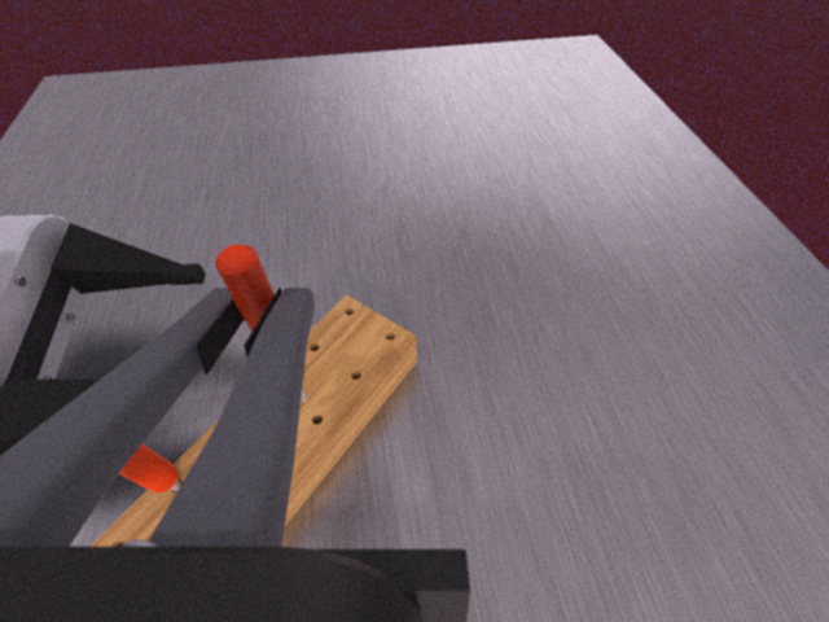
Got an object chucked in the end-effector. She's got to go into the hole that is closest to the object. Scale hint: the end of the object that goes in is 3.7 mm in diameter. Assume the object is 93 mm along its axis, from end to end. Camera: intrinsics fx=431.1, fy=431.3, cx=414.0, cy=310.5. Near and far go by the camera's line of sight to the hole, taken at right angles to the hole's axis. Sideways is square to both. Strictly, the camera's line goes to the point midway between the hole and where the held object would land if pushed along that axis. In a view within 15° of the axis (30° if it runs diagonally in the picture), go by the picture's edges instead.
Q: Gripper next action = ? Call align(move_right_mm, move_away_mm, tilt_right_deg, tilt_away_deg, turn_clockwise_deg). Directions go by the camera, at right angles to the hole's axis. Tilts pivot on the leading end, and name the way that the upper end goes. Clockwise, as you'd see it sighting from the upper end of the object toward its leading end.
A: align(1.5, -5.6, 0, 0, 0)
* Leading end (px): (305, 402)
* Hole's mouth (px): (317, 419)
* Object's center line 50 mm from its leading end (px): (275, 340)
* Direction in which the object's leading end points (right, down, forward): [0.00, 0.59, 0.80]
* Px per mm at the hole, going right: 2.3
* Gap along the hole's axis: 9.5 mm
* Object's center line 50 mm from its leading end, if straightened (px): (275, 341)
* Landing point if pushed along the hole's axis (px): (309, 410)
